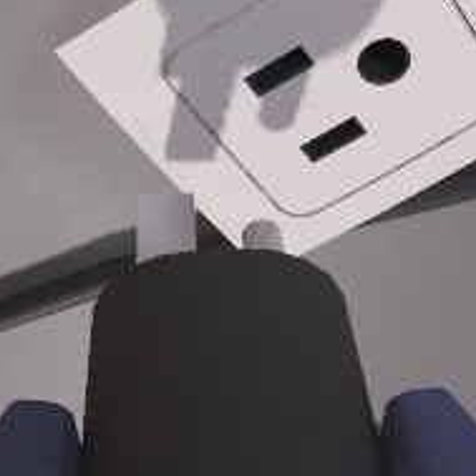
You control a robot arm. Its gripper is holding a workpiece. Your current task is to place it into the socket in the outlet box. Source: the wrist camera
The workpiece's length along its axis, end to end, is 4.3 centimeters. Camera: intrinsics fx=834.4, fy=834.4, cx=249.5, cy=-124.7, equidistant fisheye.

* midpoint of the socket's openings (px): (342, 86)
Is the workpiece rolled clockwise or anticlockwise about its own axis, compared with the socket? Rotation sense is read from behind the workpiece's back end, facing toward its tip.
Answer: clockwise
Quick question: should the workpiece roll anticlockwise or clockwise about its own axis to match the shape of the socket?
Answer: anticlockwise
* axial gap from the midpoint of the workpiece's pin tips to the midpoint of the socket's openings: 9.1 mm
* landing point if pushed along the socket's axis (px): (211, 186)
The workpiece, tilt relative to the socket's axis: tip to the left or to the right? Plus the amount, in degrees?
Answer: 2.1 degrees left
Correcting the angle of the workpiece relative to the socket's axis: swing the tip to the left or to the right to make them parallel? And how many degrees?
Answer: 2.1 degrees right
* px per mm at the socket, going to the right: 8.2
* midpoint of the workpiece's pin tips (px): (212, 234)
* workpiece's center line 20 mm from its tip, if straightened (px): (215, 360)
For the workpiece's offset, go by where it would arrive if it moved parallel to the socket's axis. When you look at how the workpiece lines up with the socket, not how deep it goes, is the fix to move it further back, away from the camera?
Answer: No
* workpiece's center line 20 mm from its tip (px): (221, 358)
